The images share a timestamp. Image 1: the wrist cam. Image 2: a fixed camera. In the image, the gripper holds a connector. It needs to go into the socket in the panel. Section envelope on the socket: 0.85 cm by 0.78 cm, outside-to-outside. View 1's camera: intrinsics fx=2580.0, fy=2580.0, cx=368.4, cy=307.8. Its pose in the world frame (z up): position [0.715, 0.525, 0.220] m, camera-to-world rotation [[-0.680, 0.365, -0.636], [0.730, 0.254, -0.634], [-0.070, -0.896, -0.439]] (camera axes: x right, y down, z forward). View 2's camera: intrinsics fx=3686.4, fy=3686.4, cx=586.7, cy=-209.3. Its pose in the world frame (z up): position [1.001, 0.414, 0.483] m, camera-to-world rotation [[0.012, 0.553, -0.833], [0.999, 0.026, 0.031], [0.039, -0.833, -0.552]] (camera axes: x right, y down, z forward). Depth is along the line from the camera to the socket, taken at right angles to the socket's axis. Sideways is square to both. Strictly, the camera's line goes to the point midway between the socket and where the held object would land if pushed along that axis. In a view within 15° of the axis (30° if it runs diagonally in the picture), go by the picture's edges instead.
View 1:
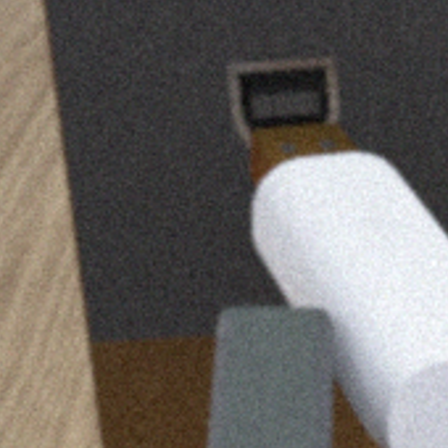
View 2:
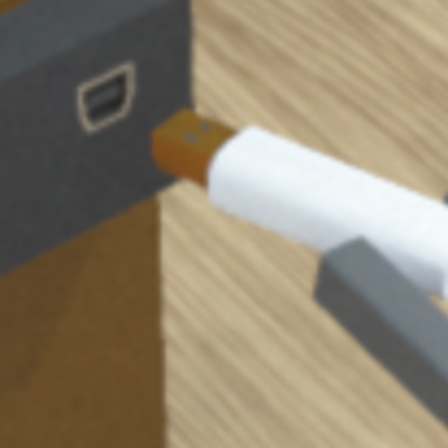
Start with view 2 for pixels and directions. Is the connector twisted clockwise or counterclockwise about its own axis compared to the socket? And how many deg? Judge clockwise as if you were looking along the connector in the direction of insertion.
clockwise, 4.0°

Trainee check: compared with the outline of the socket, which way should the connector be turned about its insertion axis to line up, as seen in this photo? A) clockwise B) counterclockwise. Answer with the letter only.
B

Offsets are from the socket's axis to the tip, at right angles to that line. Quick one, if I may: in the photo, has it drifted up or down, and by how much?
Up, 1.0 mm

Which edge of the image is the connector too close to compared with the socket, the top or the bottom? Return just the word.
top

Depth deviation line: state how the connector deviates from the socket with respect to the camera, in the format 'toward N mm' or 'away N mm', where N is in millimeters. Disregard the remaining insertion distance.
away 0.8 mm

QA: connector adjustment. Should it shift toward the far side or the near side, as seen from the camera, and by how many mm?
Near side, 0.8 mm

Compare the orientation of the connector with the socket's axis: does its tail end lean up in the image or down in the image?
up

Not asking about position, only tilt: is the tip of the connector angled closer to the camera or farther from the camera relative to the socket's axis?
closer

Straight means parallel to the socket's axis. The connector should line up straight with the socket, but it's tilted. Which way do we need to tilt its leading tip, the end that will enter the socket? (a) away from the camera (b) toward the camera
a
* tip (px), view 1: [293, 163]
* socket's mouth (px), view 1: [285, 107]
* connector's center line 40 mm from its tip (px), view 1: [417, 342]
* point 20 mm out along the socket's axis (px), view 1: [276, 192]
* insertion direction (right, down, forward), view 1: [0.01, -0.44, 0.90]
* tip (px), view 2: [167, 139]
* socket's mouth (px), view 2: [106, 99]
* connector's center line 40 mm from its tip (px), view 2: [388, 231]
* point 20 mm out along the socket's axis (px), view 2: [187, 162]
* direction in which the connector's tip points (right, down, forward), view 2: [-0.86, -0.30, 0.42]
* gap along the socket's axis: 13.6 mm
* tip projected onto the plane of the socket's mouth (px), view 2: [113, 96]
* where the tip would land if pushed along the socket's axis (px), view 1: [298, 107]

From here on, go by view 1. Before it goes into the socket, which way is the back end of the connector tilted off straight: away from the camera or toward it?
The back end is tilted 4.0° toward the camera.
